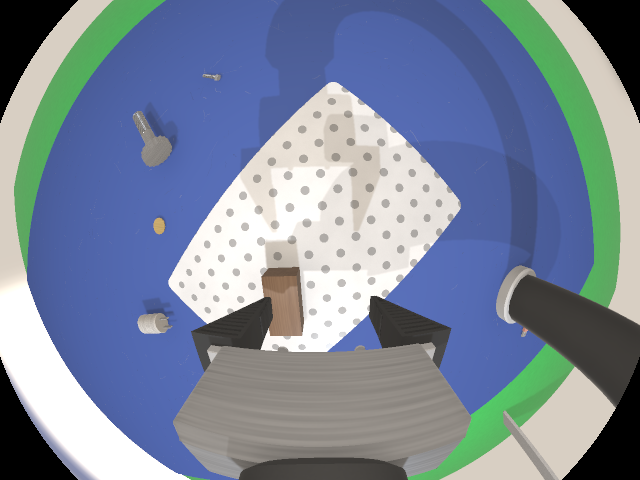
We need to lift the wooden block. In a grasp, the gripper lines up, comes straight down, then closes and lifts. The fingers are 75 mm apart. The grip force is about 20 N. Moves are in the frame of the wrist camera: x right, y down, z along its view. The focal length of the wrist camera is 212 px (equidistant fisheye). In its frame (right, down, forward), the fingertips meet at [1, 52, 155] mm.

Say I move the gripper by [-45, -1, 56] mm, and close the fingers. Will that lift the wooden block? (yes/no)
yes

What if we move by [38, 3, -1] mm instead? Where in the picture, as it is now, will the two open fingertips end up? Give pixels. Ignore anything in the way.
[321, 312] and [414, 306]

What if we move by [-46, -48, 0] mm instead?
[215, 245] and [309, 244]

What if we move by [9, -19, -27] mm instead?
[275, 292] and [394, 289]

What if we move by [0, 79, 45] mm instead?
[285, 362] and [355, 361]
